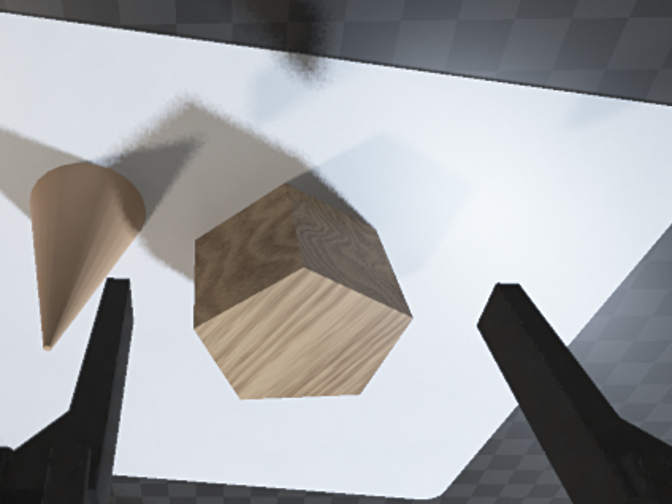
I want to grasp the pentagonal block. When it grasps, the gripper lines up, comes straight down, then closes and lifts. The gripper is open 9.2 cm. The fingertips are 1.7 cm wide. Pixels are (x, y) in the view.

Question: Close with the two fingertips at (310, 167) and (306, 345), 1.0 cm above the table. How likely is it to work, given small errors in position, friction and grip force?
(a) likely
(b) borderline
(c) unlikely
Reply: a
